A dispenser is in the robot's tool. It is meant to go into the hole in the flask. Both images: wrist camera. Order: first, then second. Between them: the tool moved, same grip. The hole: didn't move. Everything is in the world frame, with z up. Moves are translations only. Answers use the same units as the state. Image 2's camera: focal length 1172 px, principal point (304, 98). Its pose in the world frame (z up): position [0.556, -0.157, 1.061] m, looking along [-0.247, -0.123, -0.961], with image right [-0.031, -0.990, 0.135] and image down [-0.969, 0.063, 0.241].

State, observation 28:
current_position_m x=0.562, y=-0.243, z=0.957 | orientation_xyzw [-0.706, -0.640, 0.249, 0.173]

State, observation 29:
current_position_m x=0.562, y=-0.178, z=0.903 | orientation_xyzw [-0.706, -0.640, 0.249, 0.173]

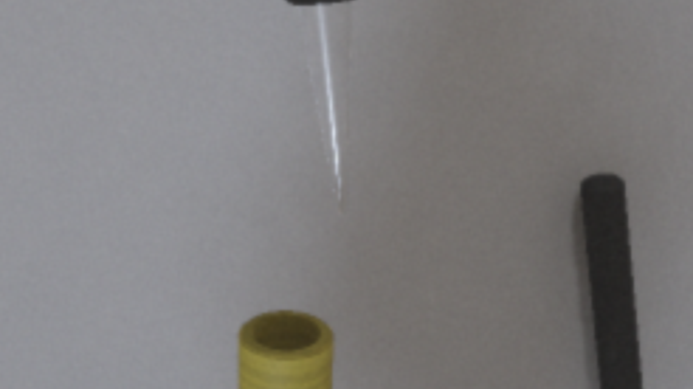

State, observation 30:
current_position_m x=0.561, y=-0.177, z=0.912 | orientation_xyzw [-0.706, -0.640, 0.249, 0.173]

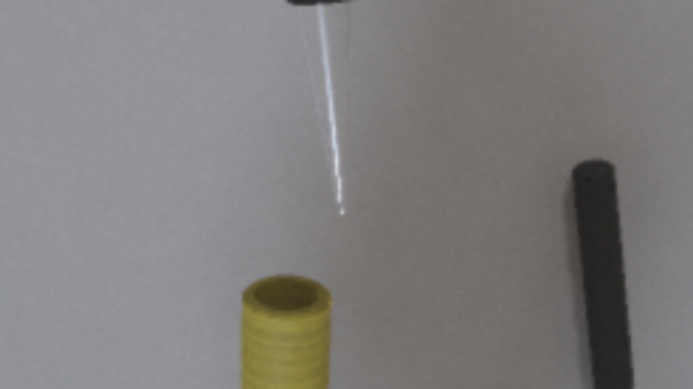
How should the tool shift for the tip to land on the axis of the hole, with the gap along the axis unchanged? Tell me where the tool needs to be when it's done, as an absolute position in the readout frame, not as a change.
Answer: x=0.561, y=-0.169, z=0.922
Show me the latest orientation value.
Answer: [-0.706, -0.640, 0.249, 0.173]
